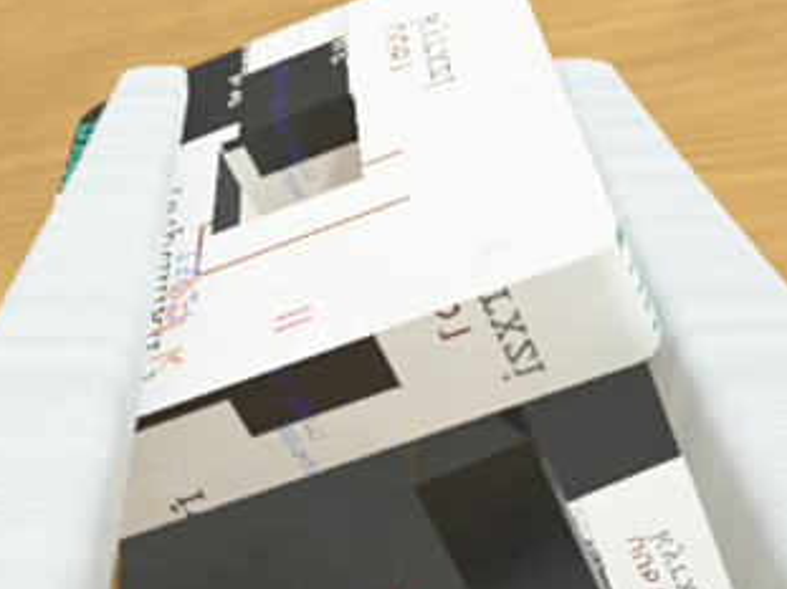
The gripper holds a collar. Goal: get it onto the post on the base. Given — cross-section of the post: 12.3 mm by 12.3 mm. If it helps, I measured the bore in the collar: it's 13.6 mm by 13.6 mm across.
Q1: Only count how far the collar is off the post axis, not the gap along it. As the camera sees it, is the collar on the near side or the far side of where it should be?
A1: the near side
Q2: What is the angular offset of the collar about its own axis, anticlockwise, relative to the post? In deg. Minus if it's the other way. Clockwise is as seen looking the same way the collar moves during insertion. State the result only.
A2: -5.9
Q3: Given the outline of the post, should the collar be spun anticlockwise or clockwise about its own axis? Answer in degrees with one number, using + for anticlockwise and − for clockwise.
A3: 5.9
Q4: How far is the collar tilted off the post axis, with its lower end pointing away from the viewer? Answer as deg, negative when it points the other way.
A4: -1.0
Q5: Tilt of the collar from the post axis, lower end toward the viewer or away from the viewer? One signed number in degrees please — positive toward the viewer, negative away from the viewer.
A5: 1.0
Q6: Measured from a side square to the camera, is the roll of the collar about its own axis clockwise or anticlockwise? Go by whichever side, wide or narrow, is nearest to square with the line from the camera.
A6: Clockwise
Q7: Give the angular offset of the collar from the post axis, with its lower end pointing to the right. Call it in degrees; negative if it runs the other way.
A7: 0.8
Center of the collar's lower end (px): (333, 247)
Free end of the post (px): (449, 402)
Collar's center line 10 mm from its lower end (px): (287, 161)
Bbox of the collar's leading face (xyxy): [44, 22, 672, 568]
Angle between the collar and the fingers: 88.3 deg
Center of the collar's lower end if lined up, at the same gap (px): (351, 205)
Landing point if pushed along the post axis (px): (436, 448)
